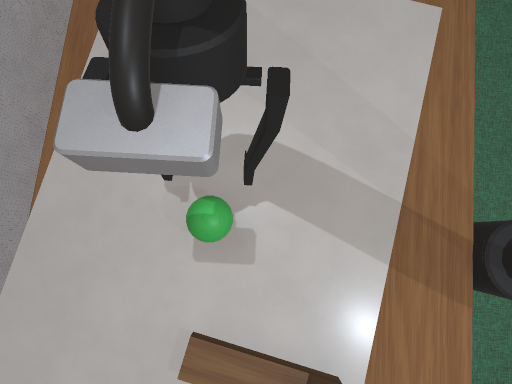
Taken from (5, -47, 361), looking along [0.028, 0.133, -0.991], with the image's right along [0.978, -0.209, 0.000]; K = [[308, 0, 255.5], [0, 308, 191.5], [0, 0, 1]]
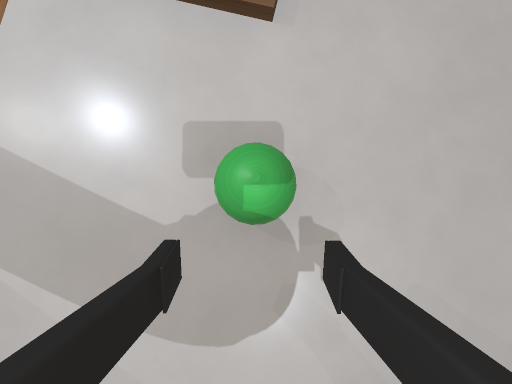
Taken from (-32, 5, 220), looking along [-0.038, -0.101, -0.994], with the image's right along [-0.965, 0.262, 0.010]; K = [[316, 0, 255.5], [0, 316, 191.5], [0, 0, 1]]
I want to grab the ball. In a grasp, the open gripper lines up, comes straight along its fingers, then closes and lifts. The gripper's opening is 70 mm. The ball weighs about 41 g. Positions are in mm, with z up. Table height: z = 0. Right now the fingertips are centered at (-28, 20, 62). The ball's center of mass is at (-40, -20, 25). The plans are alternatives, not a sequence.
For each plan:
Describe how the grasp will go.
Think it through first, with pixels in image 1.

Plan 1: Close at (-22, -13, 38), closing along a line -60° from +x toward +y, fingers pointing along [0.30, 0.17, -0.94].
Open fingertips: (202, 183) and (245, 232)
Their height above the table: 38 mm
Way in: clear.
The fingers overlap it by 16 mm from their tips.
They meet a corner or a slope.
That's too steep for friction to hold.
Answer: It slips out of the fingers as they lift.

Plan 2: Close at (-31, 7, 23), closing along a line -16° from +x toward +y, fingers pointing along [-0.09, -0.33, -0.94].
Open fingertips: (182, 191) and (245, 195)
Their height above the table: 23 mm
Way in: clear.
The fingers overlap it by 12 mm from their tips.
They only catch its edge, so the first finger pushes it aside.
Answer: A finger catches its edge, and pushes it aside.

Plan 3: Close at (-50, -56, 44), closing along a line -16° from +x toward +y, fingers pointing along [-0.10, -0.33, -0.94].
Open fingertips: (170, 252) and (239, 257)
Their height above the table: 44 mm
Way in: clear.
Between the pads: nothing. They close 6 mm to the side of it.
Answer: The fingers miss it, and close on air.

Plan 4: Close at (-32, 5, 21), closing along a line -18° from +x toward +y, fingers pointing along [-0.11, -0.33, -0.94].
Open fingertips: (182, 191) and (244, 198)
Their height above the table: 21 mm
Way in: clear.
The fingers overlap it by 14 mm from their tips.
They meet a corner or a slope.
That's too steep for friction to hold.
Answer: It slips out as the fingers close.

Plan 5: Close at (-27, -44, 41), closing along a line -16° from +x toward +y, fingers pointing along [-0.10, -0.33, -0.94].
Open fingertips: (191, 235) and (259, 240)
Their height above the table: 41 mm
Way in: a finger hits the ball at (191, 224).
Answer: A finger hits the ball on the way in.
